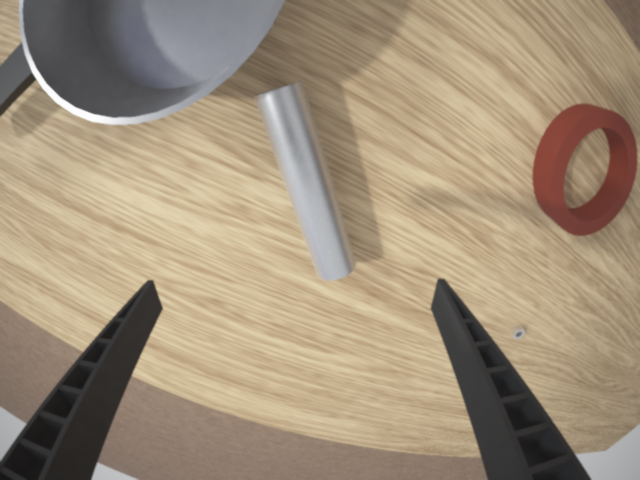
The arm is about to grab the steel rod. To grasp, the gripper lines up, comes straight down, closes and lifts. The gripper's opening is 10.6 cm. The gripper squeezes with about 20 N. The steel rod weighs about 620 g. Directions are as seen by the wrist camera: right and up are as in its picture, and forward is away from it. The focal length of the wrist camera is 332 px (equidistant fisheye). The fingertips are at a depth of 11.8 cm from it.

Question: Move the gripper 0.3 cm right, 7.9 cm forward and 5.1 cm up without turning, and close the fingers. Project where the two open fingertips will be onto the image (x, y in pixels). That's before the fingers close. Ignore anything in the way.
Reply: (222, 191) and (394, 189)

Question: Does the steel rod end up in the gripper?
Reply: No.
